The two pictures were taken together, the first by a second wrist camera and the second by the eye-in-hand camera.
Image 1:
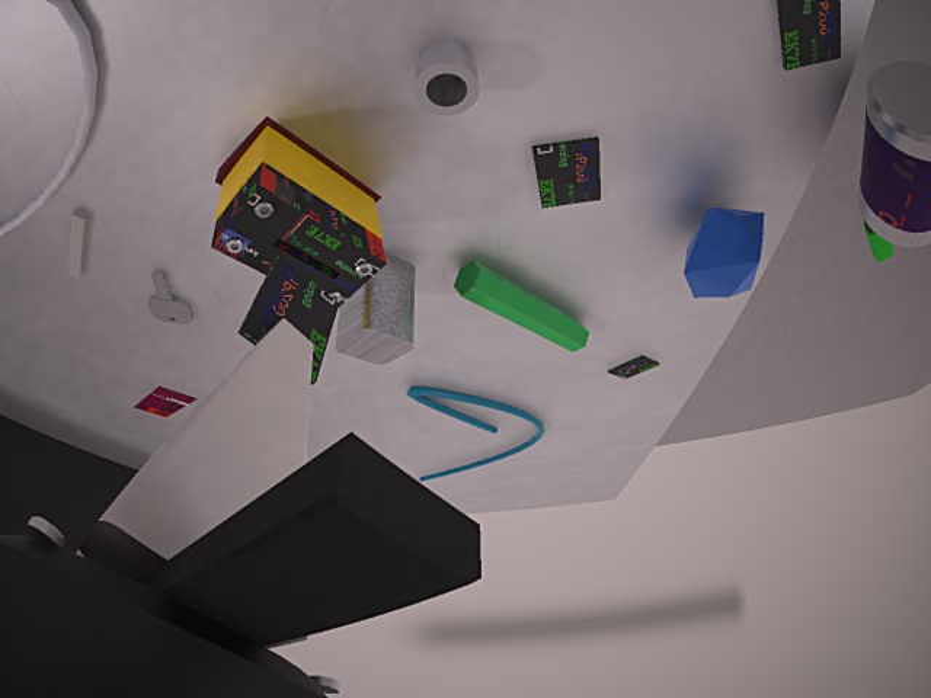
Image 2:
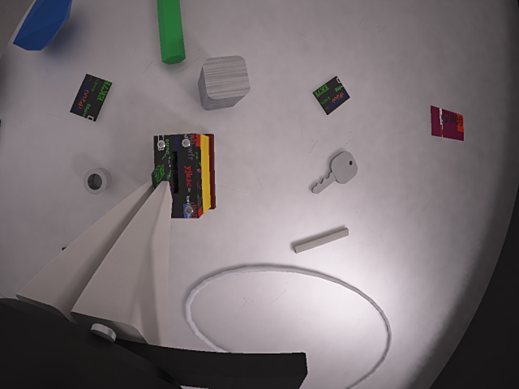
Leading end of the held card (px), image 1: x=308, y=281
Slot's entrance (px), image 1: x=307, y=259
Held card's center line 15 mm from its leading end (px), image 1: x=294, y=314
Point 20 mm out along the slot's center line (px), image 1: x=310, y=305
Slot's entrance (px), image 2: x=175, y=172
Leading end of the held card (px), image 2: x=169, y=174
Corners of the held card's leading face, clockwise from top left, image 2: x=165, y=153, x=169, y=153, x=173, y=193, x=170, y=194
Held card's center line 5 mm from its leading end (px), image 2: x=167, y=177
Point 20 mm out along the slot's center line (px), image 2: x=163, y=175
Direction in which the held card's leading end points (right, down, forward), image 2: [-0.13, -0.42, 0.90]
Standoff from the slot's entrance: 10.2 mm
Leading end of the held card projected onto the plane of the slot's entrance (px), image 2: x=175, y=173
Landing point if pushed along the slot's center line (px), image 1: x=307, y=259
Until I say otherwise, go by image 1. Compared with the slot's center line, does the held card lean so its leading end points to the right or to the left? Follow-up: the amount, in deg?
Right, 17°
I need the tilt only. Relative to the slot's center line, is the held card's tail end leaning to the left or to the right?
Left
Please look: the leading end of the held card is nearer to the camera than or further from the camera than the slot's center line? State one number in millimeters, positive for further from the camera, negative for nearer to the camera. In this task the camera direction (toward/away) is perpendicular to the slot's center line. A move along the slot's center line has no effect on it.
-0.2
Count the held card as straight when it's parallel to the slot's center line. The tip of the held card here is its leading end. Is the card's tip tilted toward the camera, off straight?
No.
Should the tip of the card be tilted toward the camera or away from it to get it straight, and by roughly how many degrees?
Toward the camera, 5°
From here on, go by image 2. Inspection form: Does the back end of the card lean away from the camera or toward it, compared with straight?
The back end leans 4° toward the camera.
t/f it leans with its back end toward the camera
true
